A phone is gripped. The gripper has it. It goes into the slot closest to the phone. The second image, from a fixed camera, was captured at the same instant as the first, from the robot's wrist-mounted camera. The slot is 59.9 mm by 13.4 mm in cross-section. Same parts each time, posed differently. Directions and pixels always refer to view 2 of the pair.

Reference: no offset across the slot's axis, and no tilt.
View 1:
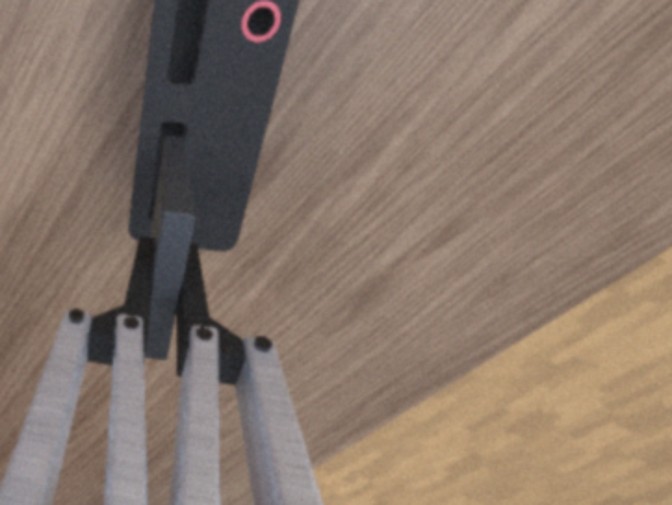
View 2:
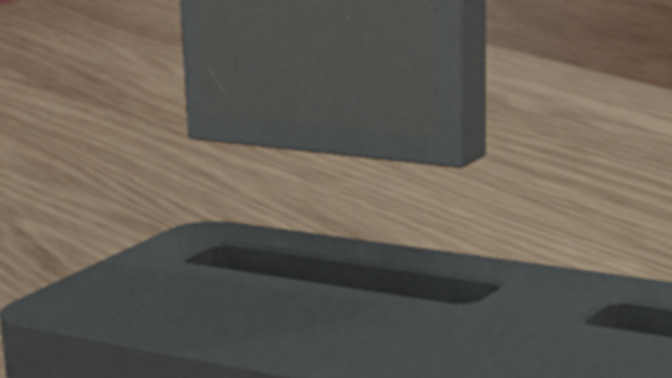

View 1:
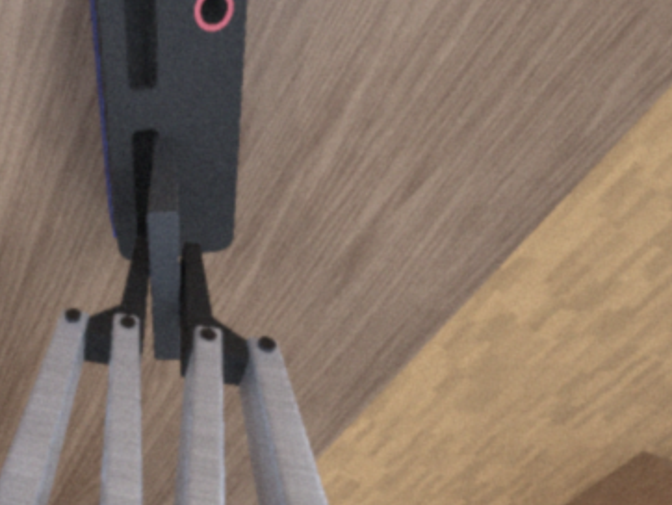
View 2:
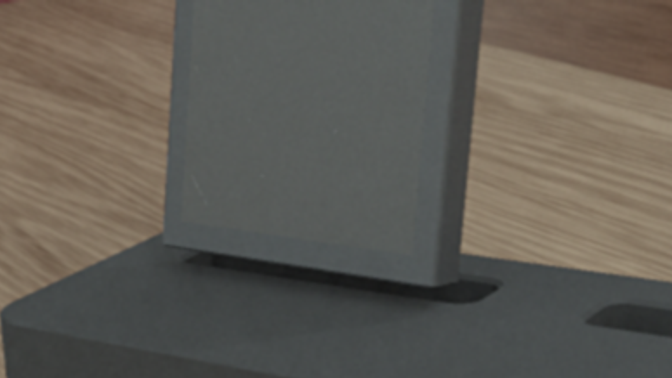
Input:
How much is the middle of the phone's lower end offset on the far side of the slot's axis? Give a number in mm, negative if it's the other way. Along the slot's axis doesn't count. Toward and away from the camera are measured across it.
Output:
-7.2

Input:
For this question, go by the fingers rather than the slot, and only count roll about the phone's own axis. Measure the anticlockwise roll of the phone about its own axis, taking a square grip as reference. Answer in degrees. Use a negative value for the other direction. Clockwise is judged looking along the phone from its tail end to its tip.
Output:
9.8

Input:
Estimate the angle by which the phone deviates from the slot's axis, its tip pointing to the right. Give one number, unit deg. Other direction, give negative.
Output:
-6.3
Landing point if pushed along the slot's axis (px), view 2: (304, 284)
